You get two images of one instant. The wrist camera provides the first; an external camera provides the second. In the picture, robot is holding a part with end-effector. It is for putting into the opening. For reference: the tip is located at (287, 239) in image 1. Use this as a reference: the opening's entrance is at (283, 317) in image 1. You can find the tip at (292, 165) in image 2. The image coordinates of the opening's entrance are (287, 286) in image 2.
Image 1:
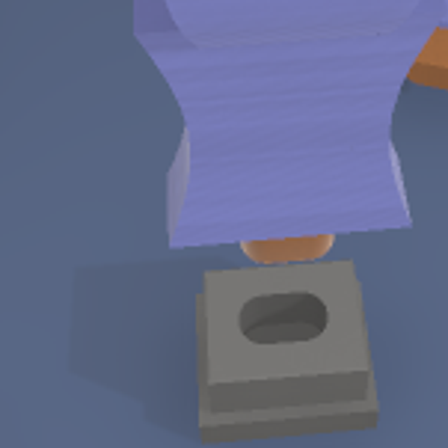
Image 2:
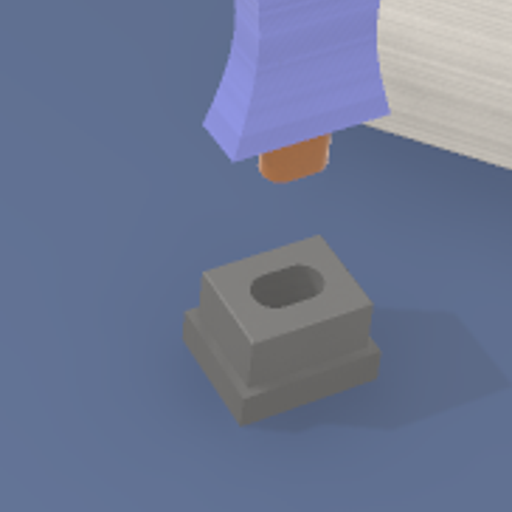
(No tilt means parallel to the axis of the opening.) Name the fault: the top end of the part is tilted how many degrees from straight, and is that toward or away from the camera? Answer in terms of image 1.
1.9 degrees toward the camera
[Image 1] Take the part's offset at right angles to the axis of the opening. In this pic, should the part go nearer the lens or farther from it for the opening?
Farther
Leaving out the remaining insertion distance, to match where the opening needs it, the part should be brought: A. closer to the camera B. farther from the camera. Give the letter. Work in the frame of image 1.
B
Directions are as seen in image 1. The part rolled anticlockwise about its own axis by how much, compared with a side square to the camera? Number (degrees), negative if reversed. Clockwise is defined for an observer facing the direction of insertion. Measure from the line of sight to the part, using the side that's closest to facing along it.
5.7
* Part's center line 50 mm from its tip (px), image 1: (287, 21)
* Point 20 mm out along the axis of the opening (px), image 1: (282, 256)
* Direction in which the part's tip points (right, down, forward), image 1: [0.00, 0.69, 0.72]
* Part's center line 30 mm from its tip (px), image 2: (305, 36)
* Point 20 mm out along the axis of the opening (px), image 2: (297, 208)
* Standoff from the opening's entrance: 28.9 mm
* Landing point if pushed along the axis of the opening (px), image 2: (279, 278)
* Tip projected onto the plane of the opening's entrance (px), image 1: (287, 330)
